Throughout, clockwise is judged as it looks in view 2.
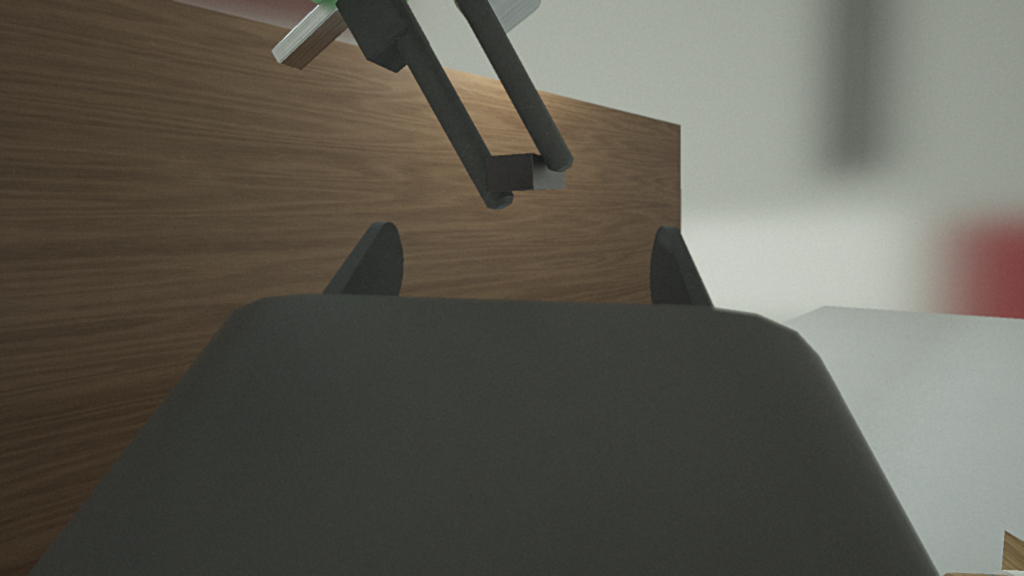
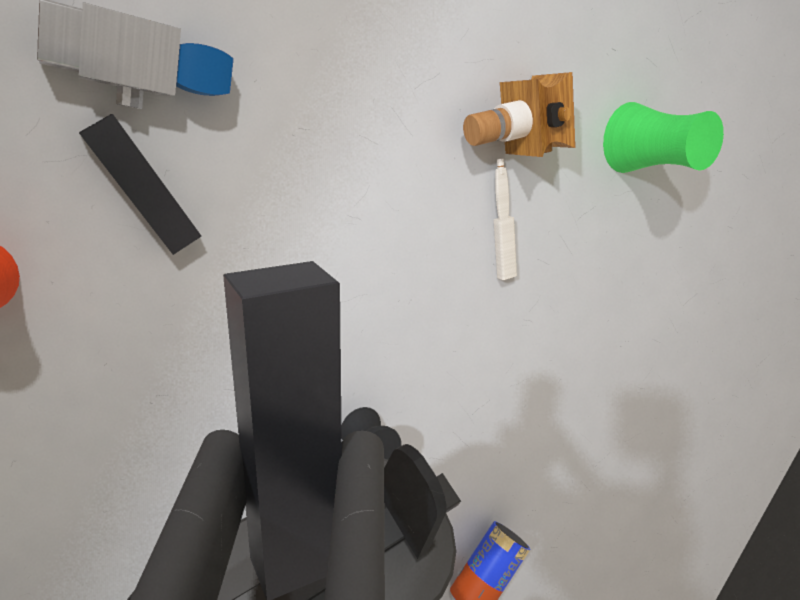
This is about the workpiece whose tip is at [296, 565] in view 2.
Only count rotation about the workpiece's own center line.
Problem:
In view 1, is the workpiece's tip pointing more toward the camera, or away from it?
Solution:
toward

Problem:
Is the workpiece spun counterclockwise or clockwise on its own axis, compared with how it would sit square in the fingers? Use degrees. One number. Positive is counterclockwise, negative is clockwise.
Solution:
28

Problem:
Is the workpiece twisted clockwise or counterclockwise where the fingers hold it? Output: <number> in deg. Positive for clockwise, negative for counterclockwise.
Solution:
-28
